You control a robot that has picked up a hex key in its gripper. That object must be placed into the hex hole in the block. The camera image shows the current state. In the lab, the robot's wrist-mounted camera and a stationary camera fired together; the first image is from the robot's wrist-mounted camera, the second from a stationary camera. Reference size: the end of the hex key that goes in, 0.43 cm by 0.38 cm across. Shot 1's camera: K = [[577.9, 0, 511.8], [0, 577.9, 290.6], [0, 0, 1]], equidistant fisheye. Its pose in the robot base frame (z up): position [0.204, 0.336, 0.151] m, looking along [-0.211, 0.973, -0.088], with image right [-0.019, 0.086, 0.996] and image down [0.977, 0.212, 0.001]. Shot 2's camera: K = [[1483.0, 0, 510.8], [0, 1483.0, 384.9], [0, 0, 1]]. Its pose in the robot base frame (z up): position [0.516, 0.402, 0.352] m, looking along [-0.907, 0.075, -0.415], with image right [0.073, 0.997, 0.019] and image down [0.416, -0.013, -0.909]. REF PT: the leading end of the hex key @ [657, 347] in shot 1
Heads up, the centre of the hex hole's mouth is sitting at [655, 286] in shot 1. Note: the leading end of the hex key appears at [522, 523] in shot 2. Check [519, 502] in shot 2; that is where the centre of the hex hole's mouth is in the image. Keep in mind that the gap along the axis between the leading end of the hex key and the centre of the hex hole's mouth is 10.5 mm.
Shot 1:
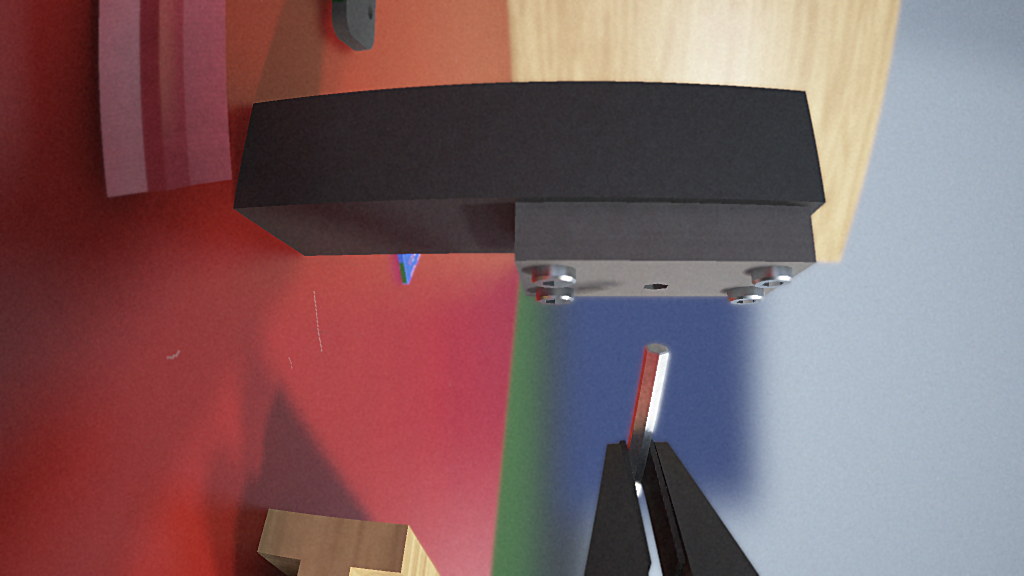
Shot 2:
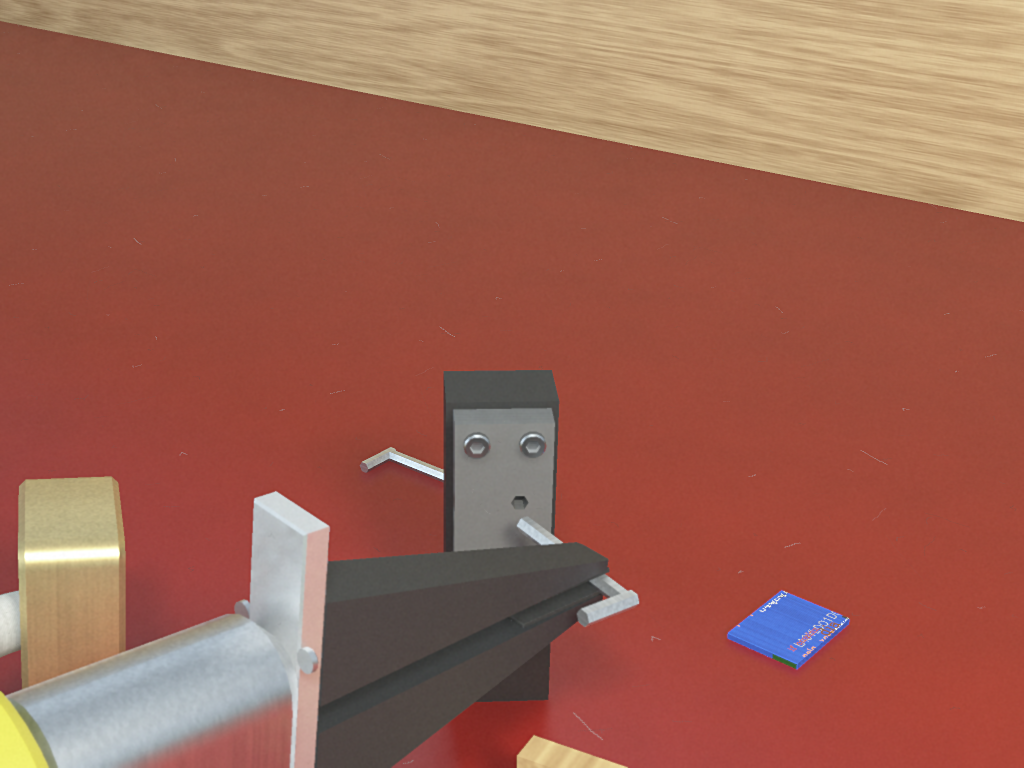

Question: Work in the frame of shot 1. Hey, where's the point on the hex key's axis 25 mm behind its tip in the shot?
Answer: [634, 464]

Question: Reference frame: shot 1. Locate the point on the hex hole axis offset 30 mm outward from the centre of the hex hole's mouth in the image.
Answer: [657, 465]

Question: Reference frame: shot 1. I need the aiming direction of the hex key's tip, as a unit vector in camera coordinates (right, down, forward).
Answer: [0.05, -0.92, -0.38]

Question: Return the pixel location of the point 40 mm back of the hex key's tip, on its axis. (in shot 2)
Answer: [630, 604]

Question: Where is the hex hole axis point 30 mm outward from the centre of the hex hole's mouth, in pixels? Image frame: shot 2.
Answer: [529, 564]

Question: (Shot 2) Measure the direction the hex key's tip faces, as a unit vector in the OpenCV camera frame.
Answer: [-0.62, -0.41, 0.67]

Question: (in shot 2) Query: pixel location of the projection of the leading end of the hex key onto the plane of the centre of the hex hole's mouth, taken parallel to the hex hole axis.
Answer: [519, 502]

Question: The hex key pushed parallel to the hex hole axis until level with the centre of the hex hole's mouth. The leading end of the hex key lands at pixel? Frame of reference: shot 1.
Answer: [655, 286]

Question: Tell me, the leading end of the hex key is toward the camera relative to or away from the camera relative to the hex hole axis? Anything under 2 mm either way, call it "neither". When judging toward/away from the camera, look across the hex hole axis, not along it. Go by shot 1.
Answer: neither

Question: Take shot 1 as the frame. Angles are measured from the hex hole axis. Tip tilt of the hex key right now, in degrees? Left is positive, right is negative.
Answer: -10.0°

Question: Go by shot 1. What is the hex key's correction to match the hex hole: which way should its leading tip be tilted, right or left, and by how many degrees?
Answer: Left, 10.0 degrees

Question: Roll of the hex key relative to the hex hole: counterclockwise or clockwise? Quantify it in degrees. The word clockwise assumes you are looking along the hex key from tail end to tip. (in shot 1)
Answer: Clockwise, 4.8°

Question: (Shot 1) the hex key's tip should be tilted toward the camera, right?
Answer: no

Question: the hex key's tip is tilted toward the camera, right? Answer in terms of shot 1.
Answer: yes
